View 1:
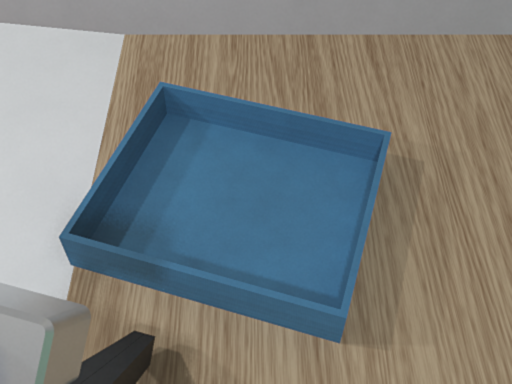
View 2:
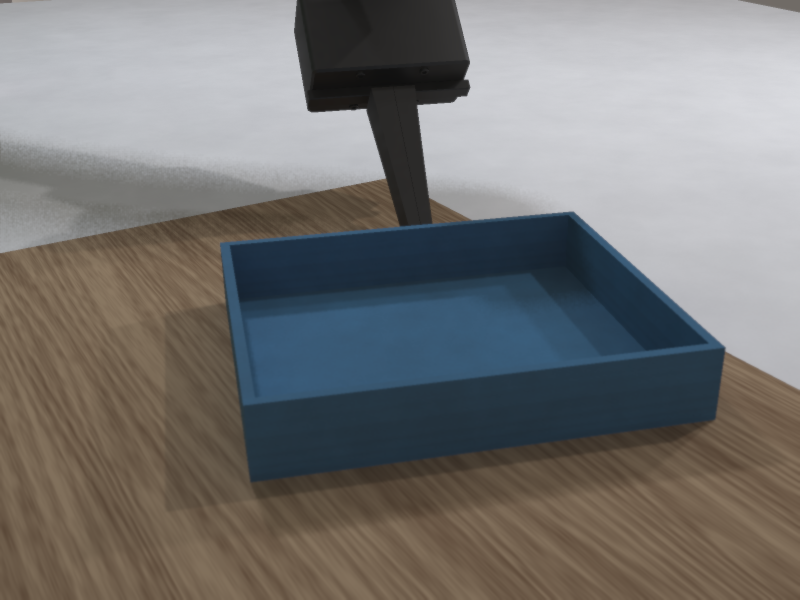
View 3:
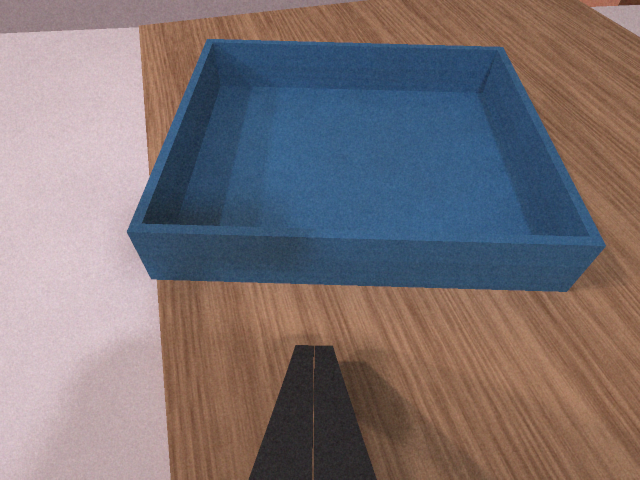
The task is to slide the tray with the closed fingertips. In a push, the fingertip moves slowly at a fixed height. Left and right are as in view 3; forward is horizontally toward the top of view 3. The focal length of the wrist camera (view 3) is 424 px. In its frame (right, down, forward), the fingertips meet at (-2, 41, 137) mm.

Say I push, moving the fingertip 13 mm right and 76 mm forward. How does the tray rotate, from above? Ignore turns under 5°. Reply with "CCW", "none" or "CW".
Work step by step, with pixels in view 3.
The push goes from (313, 367) to (345, 201).
In view 3, it goes mostly up.
The center of mass is at (355, 154).
The push's line passes through the center of mass.
Pushing up, through the center of mass, slides it with almost no turn.
Answer: none
